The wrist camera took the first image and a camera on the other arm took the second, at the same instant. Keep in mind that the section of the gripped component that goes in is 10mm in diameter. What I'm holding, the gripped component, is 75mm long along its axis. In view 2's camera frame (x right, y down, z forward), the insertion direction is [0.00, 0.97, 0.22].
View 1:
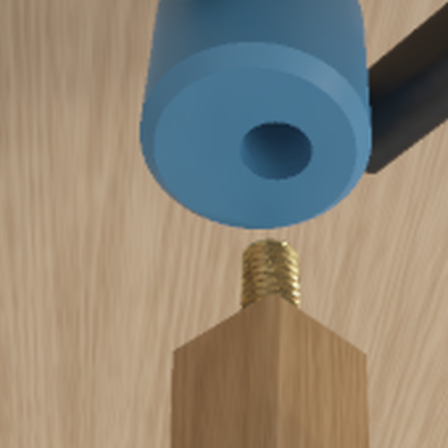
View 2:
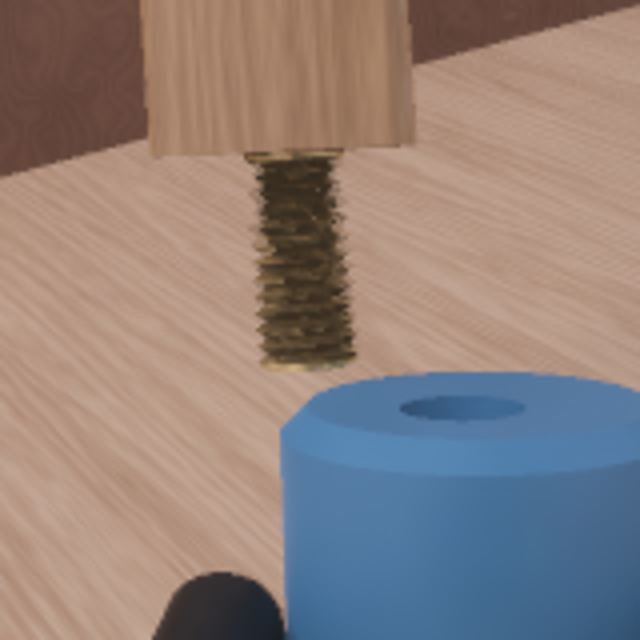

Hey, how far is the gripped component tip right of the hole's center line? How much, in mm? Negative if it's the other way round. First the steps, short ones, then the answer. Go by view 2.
Tip at (309, 364), hole at (462, 407)
Gap along the axis ≈ 1.2 mm
Pushed straight in, it lands at (309, 376)
Its miss has a component of 152.0 px left
Scale that way ≈ 10.84 px/mm
Offset = 152.0 / 10.84 = 14.0 mm
=> -14.0
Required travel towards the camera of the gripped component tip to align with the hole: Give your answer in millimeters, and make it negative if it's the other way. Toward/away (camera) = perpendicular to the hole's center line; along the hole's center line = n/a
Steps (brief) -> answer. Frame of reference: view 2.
View 2: tip at (309, 364), hole at (462, 407)
View 1: tip at (269, 257), hole at (276, 151)
Let g be the gap along the axis, d the offset away from view 2's camera, and s the offset to the right in view 2
s ≈ -14.0 mm
In view 2 it looks 4.3 mm out along the axis: 0.98 g + 0.2 d + 0.01 s = 4.3
In view 1 it looks -0.7 mm across the axis (right is positive): -0.68 d - 0.74 s = -0.7
Solving: g = 1.2 mm, d = 16.3 mm
=> 16.3
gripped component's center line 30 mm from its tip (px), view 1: (270, 406)
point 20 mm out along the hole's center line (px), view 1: (274, 248)
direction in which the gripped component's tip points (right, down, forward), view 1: [-0.01, -0.86, 0.51]
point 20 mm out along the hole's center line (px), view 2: (462, 173)
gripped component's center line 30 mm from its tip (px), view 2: (286, 46)
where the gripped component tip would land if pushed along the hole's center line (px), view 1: (270, 251)
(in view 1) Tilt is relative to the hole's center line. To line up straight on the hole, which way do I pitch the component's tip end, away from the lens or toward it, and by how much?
Away from the lens, 3°
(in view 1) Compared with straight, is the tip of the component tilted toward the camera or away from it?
The tip is tilted 3° toward the camera.
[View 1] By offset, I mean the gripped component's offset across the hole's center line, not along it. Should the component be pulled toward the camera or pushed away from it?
pulled
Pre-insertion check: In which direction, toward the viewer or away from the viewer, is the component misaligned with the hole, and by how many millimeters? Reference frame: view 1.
Away from the viewer, 21.5 mm
